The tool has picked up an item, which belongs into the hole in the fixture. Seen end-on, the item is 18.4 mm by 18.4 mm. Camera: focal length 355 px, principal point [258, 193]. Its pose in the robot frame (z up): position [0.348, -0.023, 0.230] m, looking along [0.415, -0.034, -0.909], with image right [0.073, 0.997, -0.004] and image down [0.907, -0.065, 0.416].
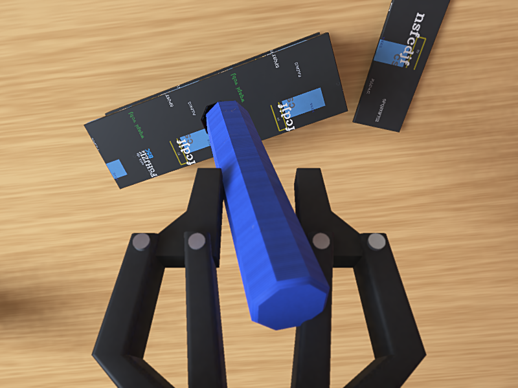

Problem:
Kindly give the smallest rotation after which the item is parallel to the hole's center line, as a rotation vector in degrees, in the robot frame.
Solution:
[12, -14, 0]

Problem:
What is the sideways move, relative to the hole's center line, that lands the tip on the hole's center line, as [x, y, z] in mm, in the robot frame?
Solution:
[8.0, -7.6, 0.0]

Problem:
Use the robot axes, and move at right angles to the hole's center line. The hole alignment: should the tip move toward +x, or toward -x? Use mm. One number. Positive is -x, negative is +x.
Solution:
-8

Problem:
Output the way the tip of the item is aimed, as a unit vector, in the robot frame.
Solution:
[-0.24, -0.21, -0.95]

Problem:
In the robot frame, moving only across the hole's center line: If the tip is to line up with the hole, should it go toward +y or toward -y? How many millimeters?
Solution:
-y, 8 mm

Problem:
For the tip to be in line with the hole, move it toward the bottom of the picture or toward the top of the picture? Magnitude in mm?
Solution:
down, 9 mm

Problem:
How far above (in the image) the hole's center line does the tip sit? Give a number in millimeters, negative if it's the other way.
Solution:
9

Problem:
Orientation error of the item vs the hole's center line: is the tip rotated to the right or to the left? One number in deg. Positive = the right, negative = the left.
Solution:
-13

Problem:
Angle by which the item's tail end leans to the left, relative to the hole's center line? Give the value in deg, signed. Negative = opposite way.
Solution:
-13

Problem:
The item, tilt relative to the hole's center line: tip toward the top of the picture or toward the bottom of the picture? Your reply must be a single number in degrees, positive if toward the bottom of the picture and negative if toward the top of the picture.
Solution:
-13

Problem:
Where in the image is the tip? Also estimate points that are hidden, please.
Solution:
[227, 119]

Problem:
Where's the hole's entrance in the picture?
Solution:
[220, 120]

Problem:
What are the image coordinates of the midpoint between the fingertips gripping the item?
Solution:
[258, 177]

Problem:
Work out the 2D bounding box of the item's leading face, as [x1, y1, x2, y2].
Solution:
[208, 102, 244, 135]

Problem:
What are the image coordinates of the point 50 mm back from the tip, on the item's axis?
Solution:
[249, 184]

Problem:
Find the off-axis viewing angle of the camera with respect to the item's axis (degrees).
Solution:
27°

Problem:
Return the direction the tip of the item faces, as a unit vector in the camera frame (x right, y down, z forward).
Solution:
[-0.22, -0.60, 0.77]

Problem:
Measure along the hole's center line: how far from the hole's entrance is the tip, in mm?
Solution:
Hard to tell from nearly end-on: probably 29 to 50 mm. A look from the side would help.

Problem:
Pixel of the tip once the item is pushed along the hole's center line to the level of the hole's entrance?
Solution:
[232, 105]

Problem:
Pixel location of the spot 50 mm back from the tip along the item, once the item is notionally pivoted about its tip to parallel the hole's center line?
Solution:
[213, 154]
